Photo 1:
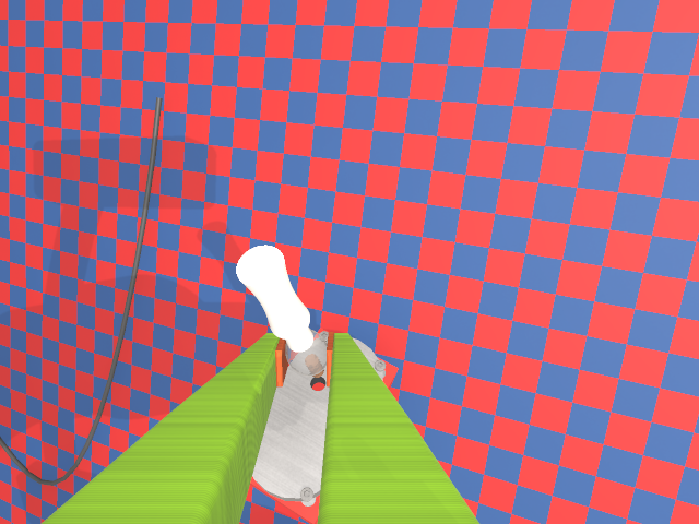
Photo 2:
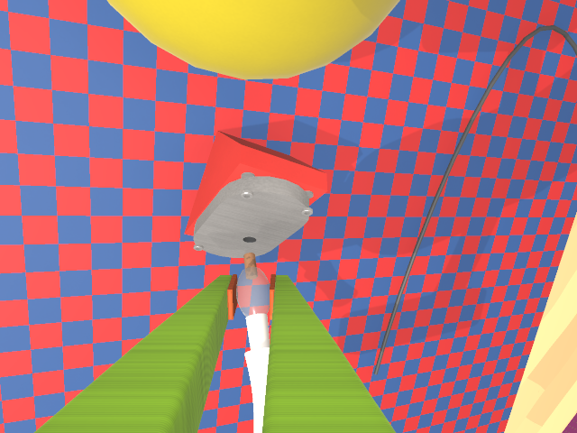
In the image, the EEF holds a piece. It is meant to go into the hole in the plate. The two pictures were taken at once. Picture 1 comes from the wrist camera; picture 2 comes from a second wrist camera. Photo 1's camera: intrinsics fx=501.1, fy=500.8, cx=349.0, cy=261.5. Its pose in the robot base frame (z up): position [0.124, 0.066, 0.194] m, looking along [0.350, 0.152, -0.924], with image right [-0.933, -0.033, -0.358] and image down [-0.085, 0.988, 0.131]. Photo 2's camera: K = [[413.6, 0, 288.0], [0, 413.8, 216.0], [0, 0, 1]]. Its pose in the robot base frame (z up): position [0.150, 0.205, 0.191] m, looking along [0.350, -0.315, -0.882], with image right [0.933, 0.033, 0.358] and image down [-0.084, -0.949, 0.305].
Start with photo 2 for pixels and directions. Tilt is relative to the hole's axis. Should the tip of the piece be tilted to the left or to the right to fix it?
The tip should be tilted to the right.

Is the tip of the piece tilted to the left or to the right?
The tip is tilted to the left.
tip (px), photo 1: (317, 371)

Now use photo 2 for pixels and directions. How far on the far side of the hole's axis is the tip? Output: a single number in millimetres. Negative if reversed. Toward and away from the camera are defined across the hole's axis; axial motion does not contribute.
2
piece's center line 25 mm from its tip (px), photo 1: (301, 342)
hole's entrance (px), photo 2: (249, 239)
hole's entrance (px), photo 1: (318, 383)
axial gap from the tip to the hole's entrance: 6 mm
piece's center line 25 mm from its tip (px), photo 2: (256, 312)
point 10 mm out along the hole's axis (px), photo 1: (316, 373)
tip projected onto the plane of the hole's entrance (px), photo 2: (249, 242)
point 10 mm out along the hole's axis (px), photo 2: (248, 261)
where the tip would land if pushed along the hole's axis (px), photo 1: (318, 377)
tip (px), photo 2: (249, 254)
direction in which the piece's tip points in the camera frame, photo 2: [-0.15, -0.87, 0.47]

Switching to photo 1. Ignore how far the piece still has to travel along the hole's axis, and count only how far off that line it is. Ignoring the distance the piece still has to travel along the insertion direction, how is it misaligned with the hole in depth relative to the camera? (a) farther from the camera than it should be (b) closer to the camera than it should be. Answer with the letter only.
a

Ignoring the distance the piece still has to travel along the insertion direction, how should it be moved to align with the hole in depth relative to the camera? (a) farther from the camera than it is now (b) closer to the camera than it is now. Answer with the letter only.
b
